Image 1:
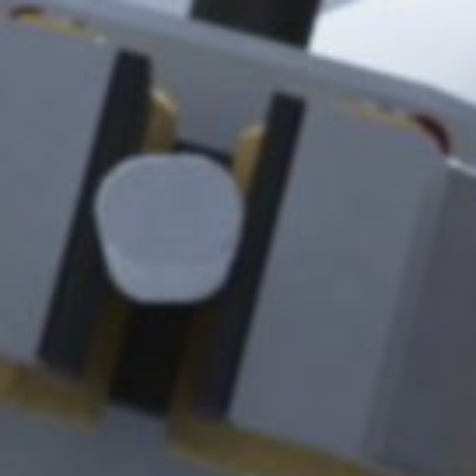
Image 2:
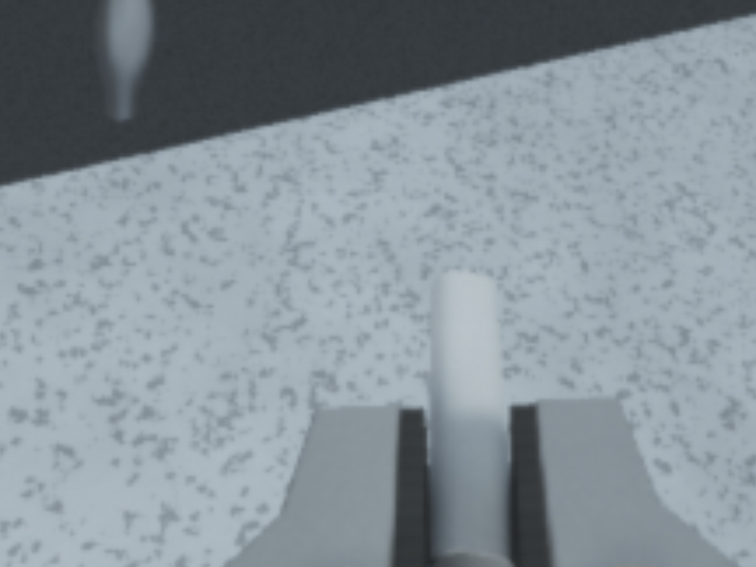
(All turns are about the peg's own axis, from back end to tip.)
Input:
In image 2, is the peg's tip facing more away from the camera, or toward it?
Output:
Away
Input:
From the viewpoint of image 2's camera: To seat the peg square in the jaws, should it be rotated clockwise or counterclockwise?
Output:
Counterclockwise
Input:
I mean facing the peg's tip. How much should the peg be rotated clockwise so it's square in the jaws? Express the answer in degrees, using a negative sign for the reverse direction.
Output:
19
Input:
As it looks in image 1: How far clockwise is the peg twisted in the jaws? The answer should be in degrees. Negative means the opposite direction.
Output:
-19
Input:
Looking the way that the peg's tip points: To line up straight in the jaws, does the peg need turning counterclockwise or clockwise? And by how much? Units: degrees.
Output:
19 degrees counterclockwise
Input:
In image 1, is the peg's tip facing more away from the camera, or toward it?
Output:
Toward
